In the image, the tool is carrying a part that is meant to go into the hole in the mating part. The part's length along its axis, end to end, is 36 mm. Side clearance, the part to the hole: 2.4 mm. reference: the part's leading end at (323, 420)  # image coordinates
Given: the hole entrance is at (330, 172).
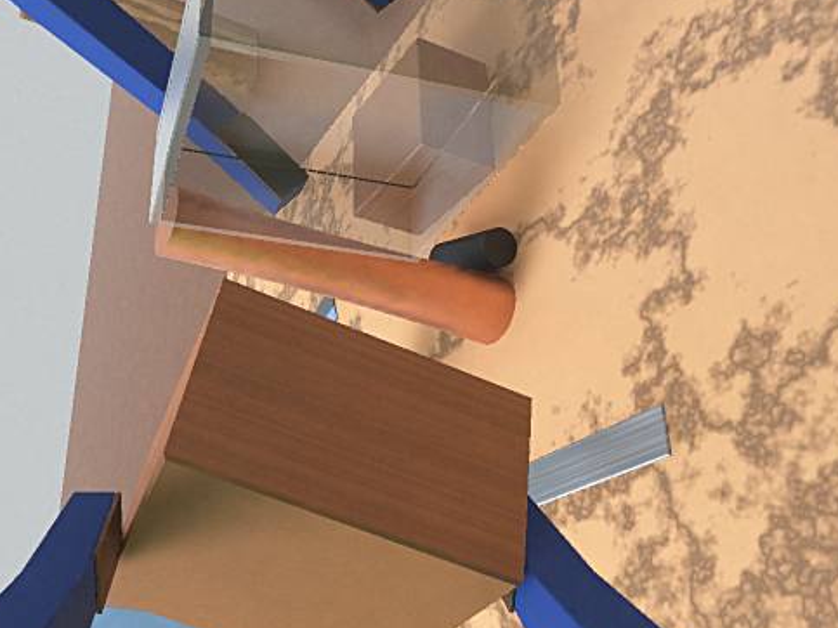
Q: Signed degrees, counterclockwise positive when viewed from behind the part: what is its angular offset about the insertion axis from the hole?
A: -2
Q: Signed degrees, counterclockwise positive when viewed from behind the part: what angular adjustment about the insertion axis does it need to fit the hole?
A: +2
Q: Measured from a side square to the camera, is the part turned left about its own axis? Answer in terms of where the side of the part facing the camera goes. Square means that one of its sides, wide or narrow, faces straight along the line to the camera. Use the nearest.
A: No
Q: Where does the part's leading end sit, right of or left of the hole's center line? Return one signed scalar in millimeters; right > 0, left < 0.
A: -1
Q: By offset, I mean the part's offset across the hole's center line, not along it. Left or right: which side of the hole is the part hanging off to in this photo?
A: left
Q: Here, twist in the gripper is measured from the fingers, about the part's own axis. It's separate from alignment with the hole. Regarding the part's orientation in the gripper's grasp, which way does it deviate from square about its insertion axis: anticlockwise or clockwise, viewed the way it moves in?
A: Clockwise
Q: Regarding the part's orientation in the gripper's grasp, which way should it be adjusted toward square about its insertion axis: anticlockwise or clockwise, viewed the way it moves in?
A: Anticlockwise
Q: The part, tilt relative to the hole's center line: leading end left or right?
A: Right
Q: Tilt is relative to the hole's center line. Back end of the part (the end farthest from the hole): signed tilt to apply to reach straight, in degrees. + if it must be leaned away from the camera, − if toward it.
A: 19°
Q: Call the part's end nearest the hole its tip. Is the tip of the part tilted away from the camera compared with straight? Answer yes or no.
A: yes
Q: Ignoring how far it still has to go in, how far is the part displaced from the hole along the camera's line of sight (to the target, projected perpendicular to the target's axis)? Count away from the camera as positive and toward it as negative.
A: +5 mm
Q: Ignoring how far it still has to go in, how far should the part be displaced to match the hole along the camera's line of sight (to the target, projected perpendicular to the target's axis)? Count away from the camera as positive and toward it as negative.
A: -5 mm
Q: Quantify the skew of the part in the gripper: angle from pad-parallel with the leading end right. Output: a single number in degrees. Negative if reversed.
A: 12
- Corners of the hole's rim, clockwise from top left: (210, 46), (541, 111), (412, 257), (161, 220)
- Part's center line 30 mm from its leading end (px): (291, 561)
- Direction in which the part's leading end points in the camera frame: [0.20, -0.77, 0.61]
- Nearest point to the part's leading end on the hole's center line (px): (327, 413)
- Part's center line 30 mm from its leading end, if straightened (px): (321, 581)
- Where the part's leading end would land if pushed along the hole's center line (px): (325, 184)
